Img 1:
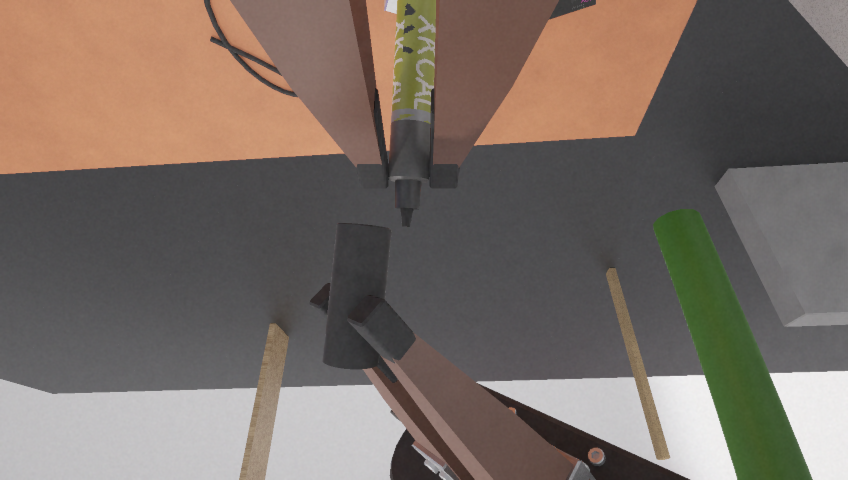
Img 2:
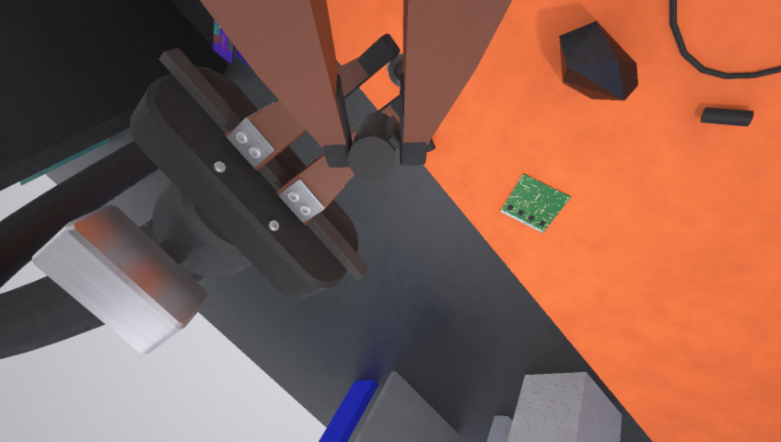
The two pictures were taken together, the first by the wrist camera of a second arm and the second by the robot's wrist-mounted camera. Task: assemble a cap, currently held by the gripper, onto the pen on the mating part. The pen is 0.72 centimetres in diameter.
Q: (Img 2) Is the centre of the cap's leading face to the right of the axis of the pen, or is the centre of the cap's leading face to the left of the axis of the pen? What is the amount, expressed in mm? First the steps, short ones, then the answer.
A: Leading end at (376, 130), pen at (406, 72)
Gap along the axis ≈ 0.6 mm
Pushed straight on, it lands at (376, 130)
Its miss has a component of 29.4 px to the left
Scale that way ≈ 3.05 px/mm
Offset = 29.4 / 3.05 = 9.6 mm
Answer: 9.6 mm left
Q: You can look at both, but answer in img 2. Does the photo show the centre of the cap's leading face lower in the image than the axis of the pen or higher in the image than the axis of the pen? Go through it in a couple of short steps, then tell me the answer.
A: Leading end at (376, 130), pen at (406, 72)
Gap along the axis ≈ 0.6 mm
Pushed straight on, it lands at (376, 130)
Its miss has a component of 57.8 px toward the bottom of the picture
Scale that way ≈ 3.18 px/mm
Offset = 57.8 / 3.18 = 18.2 mm
Answer: Lower
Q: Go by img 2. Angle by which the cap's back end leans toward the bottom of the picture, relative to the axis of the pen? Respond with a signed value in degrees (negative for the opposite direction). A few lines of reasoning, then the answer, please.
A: Leading end at (376, 130)
30 mm back along its center line: (372, 159)
If it were straight, that would be at (375, 151)
The difference has a component of 8.2 px toward the bottom of the picture
At about 3.72 px/mm, that's 8.2 / 3.72 = 2.2 mm
Its back end leans asin(2.2 / 30) = 4° that way, so its leading end points toward the top of the picture
Answer: +4
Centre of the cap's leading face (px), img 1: (364, 226)
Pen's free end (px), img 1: (406, 226)
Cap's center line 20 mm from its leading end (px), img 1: (355, 313)
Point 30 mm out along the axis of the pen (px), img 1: (400, 335)
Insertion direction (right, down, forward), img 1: [0.05, -1.00, -0.02]
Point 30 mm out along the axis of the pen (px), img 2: (412, 77)
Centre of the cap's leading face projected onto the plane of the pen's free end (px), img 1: (364, 223)
